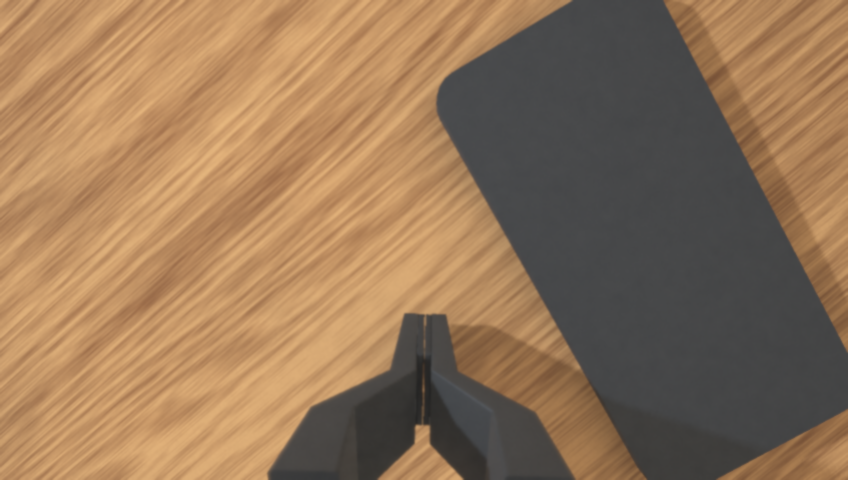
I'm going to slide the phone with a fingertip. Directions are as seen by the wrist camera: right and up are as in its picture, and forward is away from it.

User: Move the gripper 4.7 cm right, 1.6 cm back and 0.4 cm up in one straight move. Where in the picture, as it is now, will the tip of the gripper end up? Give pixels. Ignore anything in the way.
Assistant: [603, 347]

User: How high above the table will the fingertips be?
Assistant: 2.0 cm

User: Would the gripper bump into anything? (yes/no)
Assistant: no
